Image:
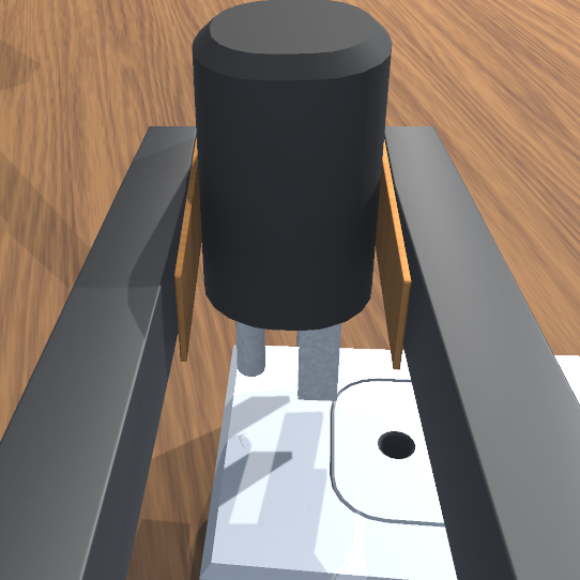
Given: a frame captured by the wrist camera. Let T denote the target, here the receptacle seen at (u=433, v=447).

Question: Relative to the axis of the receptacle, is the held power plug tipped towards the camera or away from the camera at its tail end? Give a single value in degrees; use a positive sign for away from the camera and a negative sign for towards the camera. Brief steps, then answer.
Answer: Leading end at [285, 370]
50 mm back along its center line: [289, 112]
If it were straight, that would be at [274, 108]
The difference has a component of 3.1 px towards the camera
At about 3.21 px/mm, that's 3.1 / 3.21 = 1.0 mm
Its tail end leans asin(1.0 / 50) = 1° that way, so its leading end points away from the camera
Final answer: -1
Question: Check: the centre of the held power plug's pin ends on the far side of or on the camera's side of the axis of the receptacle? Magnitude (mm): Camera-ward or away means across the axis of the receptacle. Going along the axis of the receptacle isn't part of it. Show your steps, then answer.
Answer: Leading end at [285, 370], receptacle at [433, 447]
Gap along the axis ≈ 7.1 mm
Pushed straight in, it lands at [286, 400]
Its miss has a component of 36.3 px away from the camera
Scale that way ≈ 4.39 px/mm
Offset = 36.3 / 4.39 = 8.3 mm
Final answer: 8.3 mm to the far side
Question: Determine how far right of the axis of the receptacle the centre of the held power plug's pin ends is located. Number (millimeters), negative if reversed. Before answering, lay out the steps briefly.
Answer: Leading end at [285, 370], receptacle at [433, 447]
Gap along the axis ≈ 7.1 mm
Pushed straight in, it lands at [286, 400]
Its miss has a component of 147.8 px left
Scale that way ≈ 6.08 px/mm
Offset = 147.8 / 6.08 = 24.3 mm
Final answer: -24.3
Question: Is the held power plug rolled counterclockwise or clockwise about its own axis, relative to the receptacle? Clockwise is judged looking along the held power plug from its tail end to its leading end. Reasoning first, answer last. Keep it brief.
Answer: Across its leading end, its midline runs from [237, 368] to [334, 371]
Matched to the receptacle, that would run from [237, 366] to [334, 373]
So it's rolled about 3° counterclockwise
Final answer: counterclockwise
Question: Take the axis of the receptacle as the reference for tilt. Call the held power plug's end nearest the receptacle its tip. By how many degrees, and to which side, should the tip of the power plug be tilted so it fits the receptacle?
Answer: 3° to the right
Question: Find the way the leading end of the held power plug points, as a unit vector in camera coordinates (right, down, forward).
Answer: [0.07, 0.84, 0.54]
